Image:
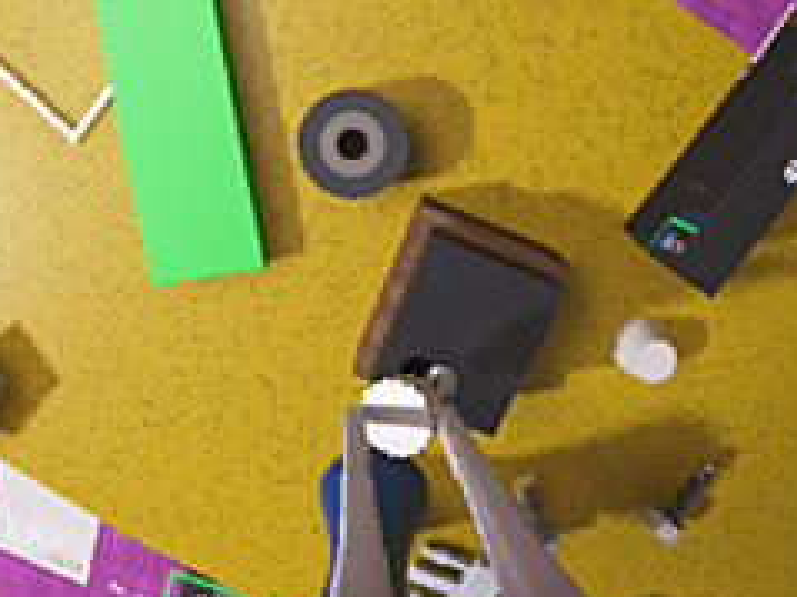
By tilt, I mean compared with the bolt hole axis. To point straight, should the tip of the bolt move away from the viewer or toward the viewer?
toward
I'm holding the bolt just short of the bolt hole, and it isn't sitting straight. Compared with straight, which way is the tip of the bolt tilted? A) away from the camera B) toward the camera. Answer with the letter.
A
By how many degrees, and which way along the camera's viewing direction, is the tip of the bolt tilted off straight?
6° away from the camera
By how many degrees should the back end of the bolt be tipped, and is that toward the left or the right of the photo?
25°, toward the right.
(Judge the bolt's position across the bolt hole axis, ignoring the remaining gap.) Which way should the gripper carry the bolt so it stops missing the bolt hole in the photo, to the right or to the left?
It should carry it to the left.
